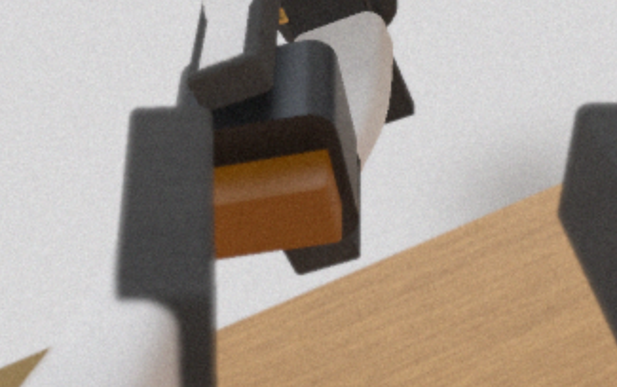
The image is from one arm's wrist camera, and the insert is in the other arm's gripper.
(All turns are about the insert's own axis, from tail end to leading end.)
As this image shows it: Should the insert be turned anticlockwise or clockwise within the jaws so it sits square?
anticlockwise

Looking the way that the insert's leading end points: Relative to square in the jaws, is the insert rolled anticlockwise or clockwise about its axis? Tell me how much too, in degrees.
11° anticlockwise

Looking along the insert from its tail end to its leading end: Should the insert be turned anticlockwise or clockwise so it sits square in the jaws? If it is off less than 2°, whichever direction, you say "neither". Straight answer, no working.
clockwise

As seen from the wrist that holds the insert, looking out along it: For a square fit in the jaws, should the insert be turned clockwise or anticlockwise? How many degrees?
11° clockwise
